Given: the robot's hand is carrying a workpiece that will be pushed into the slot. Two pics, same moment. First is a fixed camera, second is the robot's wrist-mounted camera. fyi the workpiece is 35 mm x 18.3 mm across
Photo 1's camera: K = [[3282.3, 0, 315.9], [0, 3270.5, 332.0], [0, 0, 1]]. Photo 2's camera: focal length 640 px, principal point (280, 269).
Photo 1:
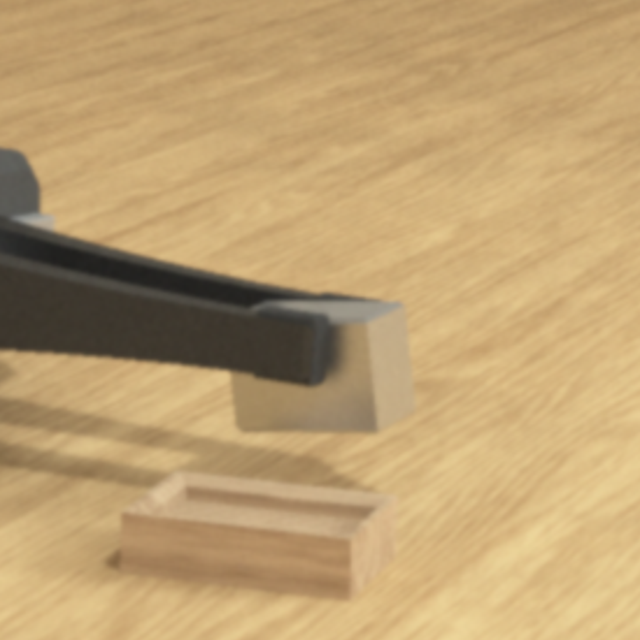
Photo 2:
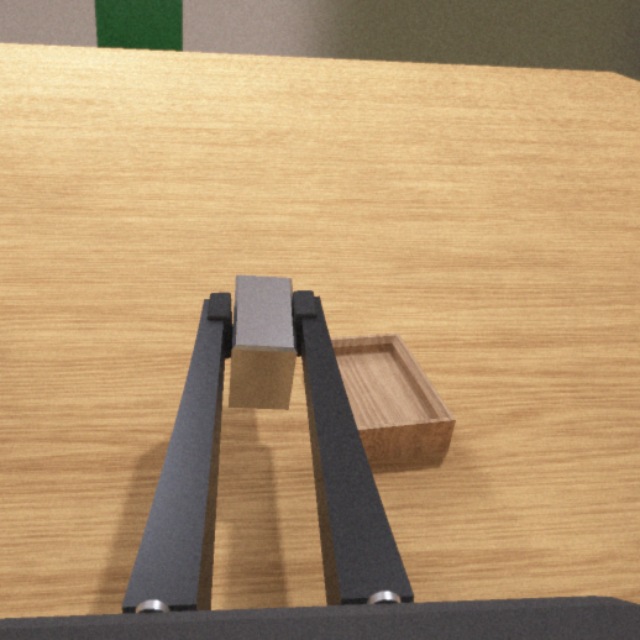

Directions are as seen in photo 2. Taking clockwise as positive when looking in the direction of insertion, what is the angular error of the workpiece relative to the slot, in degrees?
10°

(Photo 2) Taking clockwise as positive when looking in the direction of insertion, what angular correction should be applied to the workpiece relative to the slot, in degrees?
-10°

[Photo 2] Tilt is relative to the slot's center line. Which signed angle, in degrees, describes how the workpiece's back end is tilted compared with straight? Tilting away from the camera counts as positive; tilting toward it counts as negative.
-7°

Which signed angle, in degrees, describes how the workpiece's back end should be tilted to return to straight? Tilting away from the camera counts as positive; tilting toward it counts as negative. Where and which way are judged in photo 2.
+7°

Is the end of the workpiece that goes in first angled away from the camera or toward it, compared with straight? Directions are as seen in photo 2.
away

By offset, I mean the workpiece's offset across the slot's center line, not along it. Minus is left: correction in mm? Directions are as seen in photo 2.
40.6 mm

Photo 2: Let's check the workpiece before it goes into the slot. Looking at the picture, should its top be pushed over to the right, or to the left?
Left

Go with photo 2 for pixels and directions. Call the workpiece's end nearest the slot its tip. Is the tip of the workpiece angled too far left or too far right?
Too far left

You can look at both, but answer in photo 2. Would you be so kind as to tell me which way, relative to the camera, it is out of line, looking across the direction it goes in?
Toward the camera

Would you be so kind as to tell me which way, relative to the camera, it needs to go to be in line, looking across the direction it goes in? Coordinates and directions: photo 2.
Away from the camera
